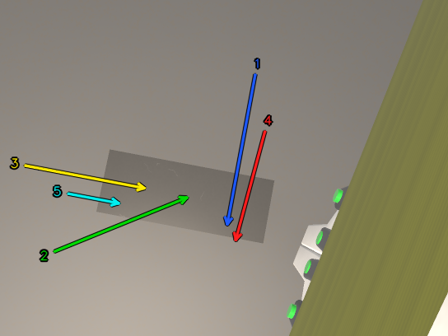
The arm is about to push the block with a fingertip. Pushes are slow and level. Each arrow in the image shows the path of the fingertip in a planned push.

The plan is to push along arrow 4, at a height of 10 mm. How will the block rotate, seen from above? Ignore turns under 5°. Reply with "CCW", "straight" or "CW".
CW
